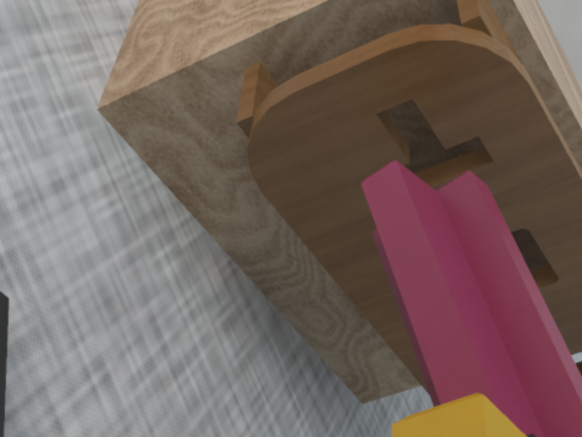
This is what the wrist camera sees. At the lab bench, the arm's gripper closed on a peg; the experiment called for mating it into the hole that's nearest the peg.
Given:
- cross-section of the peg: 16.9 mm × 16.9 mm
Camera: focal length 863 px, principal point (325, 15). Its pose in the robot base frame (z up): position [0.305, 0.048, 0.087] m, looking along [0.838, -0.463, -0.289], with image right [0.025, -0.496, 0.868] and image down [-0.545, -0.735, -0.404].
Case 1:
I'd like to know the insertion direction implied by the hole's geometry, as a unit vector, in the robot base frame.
[1.00, 0.00, 0.00]
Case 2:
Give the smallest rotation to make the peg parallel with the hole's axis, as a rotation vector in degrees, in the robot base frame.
[0, -10, -16]
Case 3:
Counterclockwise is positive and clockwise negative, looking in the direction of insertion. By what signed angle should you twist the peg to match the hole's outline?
-7°
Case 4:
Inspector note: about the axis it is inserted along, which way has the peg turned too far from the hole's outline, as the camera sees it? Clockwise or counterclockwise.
counterclockwise
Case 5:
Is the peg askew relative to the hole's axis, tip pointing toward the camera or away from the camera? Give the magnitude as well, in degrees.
12° toward
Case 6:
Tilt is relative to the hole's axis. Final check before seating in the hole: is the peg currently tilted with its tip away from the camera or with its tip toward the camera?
It is tilted with its tip 12° toward the camera.
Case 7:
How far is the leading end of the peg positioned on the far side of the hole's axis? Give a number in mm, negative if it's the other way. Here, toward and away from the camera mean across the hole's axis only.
-4
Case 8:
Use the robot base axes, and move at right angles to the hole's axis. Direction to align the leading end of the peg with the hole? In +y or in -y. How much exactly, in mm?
4 mm -y
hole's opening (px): (419, 144)
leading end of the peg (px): (408, 191)
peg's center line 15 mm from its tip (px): (447, 286)
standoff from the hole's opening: 14 mm
